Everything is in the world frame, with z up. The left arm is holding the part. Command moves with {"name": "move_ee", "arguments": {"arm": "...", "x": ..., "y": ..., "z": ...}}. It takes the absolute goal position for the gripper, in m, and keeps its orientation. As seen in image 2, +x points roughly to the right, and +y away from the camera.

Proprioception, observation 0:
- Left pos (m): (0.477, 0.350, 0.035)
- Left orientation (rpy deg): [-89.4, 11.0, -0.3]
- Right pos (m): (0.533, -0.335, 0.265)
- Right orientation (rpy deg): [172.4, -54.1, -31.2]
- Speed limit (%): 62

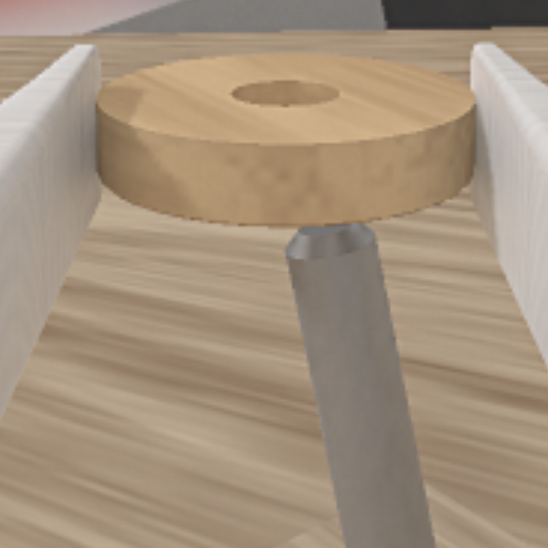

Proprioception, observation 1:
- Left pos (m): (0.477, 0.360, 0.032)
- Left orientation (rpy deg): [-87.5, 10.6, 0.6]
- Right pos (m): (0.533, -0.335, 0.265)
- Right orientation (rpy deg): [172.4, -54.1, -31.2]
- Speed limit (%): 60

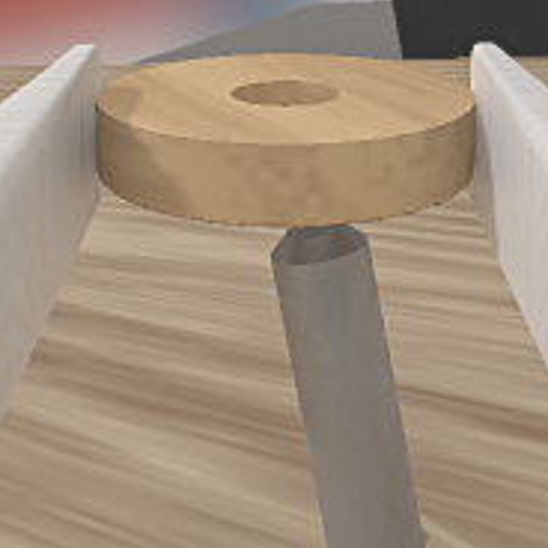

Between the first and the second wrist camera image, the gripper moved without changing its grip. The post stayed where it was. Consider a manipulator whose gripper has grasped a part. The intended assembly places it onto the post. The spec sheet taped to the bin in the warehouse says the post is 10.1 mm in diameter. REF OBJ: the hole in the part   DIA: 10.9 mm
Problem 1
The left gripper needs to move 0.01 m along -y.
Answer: {"name": "move_ee", "arguments": {"arm": "left", "x": 0.477, "y": 0.350, "z": 0.032}}
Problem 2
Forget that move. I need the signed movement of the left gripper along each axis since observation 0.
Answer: (0.000, 0.010, -0.003)
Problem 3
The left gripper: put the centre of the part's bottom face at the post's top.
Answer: {"name": "move_ee", "arguments": {"arm": "left", "x": 0.479, "y": 0.360, "z": 0.025}}
